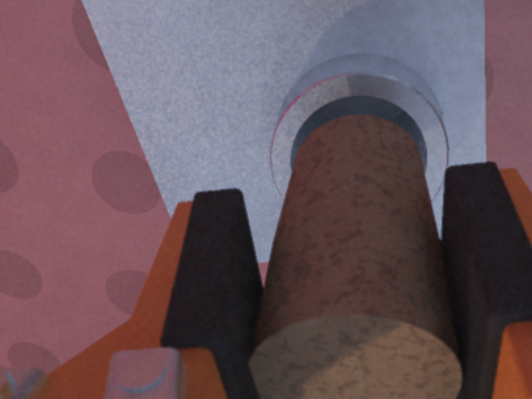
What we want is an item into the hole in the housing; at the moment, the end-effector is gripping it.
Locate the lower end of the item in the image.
(357, 172)
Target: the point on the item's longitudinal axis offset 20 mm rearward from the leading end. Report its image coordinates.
(355, 256)
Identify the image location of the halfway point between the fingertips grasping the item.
(348, 257)
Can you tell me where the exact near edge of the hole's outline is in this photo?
(360, 95)
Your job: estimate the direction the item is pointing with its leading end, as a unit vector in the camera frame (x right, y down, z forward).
[0.07, -0.79, 0.61]
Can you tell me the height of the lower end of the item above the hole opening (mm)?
13
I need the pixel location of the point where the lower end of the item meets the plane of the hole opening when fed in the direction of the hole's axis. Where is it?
(358, 138)
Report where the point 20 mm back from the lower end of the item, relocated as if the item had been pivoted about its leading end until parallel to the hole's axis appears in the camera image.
(355, 239)
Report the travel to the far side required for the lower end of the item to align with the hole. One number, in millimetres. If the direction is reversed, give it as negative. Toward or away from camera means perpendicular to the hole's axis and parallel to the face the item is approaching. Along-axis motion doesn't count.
+5
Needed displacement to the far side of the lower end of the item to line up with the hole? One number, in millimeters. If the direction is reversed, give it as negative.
+5
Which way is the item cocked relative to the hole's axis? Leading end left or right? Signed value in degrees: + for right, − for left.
0
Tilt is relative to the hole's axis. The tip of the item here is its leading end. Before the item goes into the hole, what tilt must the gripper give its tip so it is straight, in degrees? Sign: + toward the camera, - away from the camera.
-9°
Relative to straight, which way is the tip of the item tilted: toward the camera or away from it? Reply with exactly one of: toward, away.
toward
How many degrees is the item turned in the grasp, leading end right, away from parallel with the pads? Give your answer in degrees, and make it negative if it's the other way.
+5
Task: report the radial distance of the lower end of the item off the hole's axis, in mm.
5
